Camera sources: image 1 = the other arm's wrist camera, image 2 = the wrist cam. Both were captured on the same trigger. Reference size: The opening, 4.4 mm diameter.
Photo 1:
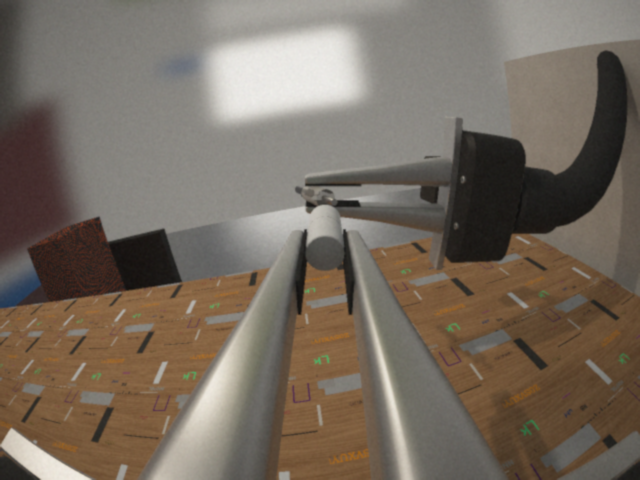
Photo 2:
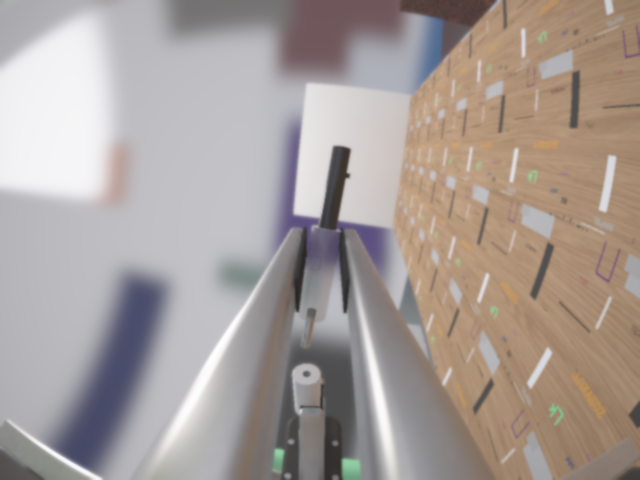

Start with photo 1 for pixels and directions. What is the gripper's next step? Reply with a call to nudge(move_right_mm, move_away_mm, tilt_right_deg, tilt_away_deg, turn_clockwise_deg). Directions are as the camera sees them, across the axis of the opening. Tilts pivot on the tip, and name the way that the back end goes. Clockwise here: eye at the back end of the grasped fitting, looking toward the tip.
nudge(-5.1, -0.1, 19, -8, 0)
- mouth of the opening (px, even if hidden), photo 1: (325, 219)
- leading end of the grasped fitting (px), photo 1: (334, 202)
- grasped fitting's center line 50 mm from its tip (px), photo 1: (310, 193)
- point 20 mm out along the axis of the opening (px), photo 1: (325, 206)
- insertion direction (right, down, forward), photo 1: [-0.02, 0.42, -0.91]
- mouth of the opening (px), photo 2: (306, 373)
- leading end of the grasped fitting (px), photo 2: (305, 346)
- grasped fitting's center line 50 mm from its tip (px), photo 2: (326, 234)
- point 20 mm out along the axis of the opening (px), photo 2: (306, 348)
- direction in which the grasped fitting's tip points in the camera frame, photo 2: [-0.18, 0.98, 0.13]
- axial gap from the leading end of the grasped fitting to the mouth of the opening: 26.8 mm
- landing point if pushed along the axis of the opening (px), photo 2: (305, 381)
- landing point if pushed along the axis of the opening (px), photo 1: (335, 218)
